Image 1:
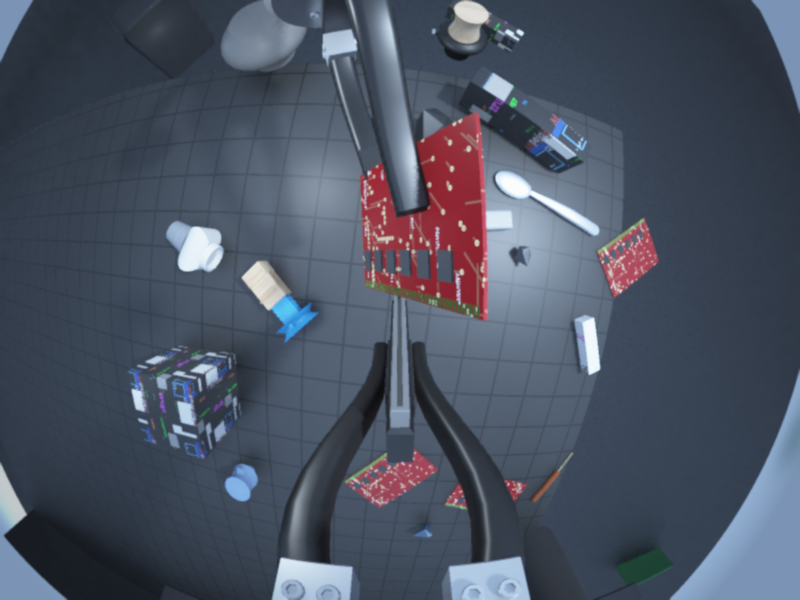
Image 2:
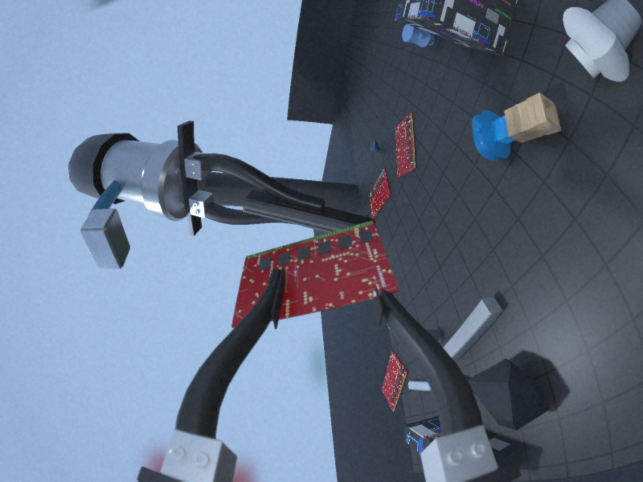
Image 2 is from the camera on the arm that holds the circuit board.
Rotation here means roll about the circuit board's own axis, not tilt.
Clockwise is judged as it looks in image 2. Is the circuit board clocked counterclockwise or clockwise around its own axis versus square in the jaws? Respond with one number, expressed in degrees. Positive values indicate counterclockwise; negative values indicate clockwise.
15
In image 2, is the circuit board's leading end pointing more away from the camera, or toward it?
Away
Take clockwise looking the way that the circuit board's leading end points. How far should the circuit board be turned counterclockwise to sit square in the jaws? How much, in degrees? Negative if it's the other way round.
-15
